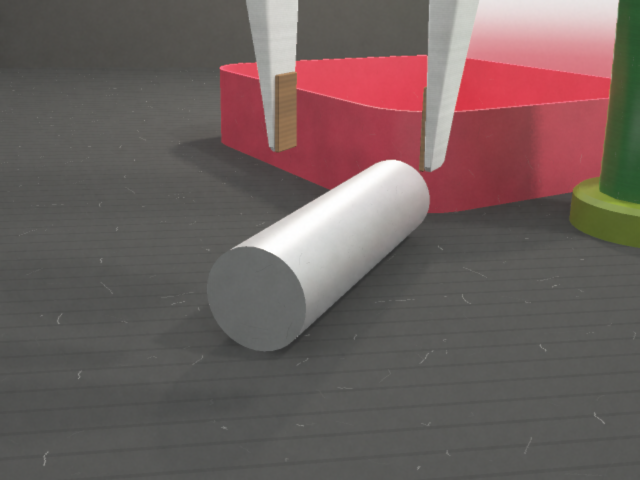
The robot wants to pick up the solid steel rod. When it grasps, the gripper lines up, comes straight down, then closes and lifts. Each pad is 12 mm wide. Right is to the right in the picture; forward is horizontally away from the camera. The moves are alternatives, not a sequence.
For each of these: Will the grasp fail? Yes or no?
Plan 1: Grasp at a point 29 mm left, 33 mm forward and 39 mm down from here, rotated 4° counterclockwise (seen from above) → Yes
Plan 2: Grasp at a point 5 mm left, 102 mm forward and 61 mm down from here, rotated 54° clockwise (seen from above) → Yes
